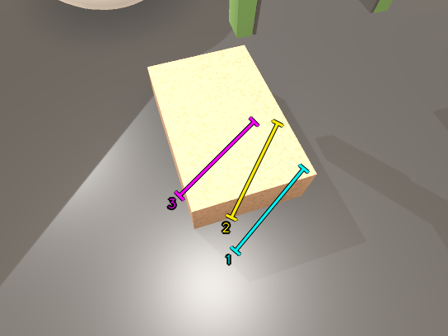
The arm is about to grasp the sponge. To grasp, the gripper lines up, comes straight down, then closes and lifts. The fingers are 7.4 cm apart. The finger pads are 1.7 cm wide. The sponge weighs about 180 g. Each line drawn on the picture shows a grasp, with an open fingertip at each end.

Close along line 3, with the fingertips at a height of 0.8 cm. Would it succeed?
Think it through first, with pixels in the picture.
Open fingertips: (179, 195) and (254, 121)
Way in: a finger hits the sponge at (248, 93).
Answer: No
